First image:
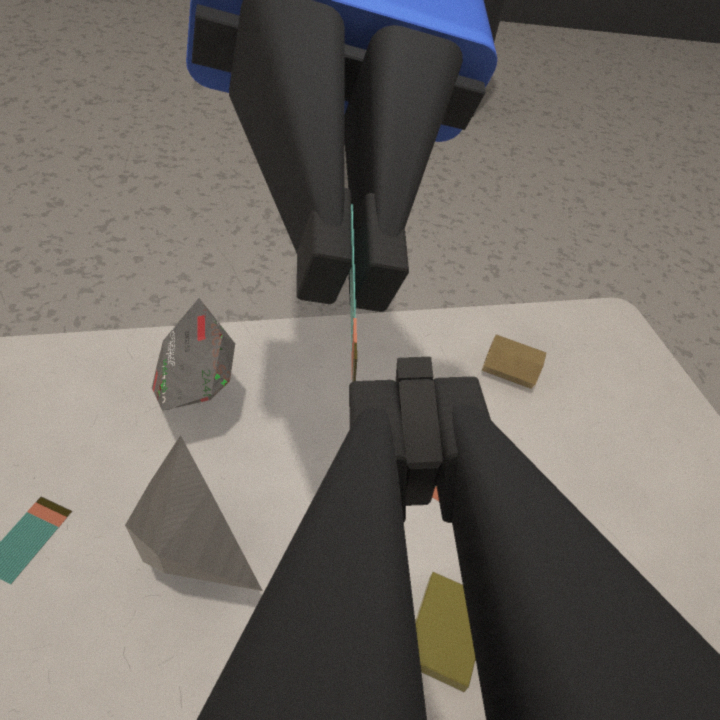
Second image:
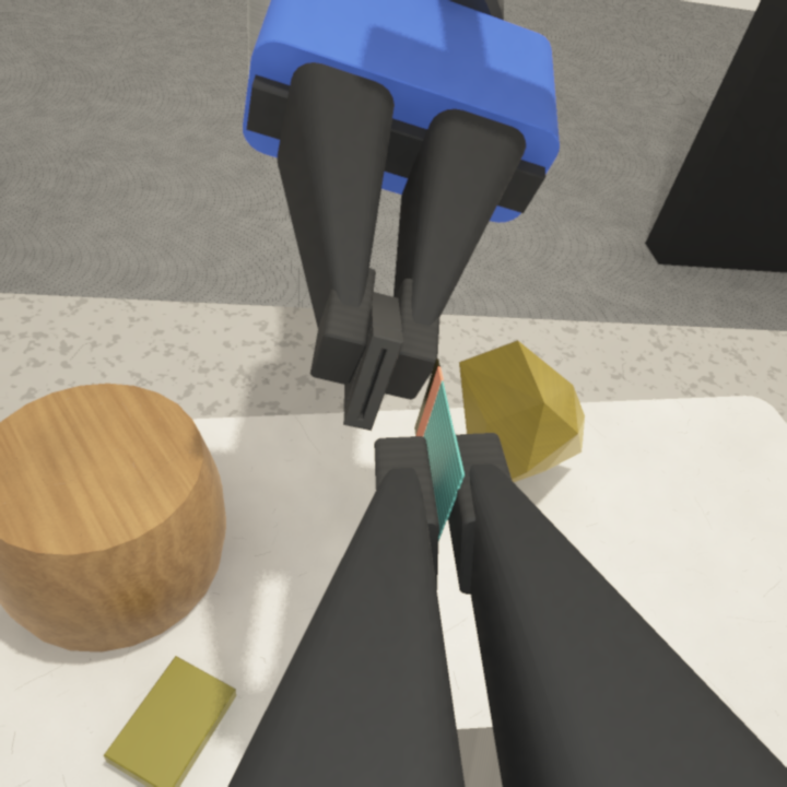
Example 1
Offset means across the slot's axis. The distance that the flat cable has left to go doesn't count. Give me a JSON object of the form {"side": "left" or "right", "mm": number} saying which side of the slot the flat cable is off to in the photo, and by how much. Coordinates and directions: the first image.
{"side": "left", "mm": 12.4}

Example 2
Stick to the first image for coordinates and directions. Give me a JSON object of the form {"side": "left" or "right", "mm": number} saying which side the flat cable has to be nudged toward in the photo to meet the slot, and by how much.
{"side": "right", "mm": 12.4}

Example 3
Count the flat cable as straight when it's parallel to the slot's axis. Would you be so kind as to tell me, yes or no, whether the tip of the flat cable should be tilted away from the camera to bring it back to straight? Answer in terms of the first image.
No

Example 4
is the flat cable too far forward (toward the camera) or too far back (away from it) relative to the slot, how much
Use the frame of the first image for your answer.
too far forward, 2.3 mm

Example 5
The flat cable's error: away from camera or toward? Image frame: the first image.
Toward the camera.
